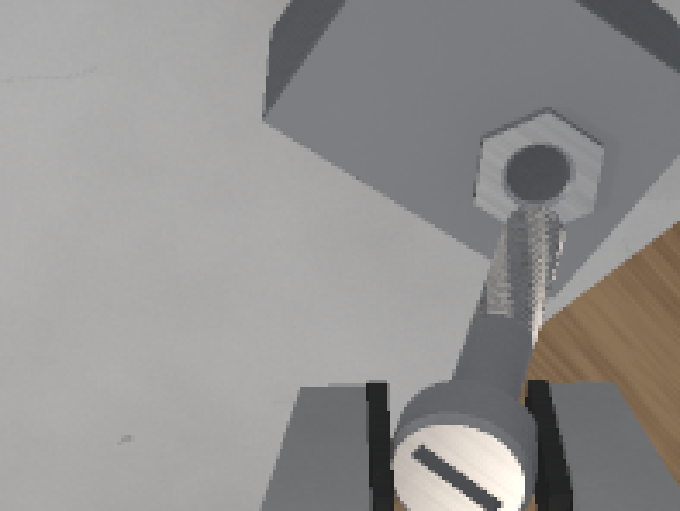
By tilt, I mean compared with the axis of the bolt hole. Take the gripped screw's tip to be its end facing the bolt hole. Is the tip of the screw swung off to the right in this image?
Yes.
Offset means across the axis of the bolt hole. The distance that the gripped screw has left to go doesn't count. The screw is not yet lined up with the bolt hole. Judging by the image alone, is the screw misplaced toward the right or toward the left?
Toward the left
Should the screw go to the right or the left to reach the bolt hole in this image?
The right
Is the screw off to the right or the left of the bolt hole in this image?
The left
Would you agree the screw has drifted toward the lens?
Yes
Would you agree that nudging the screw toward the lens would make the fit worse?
Yes
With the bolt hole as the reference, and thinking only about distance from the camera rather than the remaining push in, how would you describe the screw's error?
Closer to the camera than the target
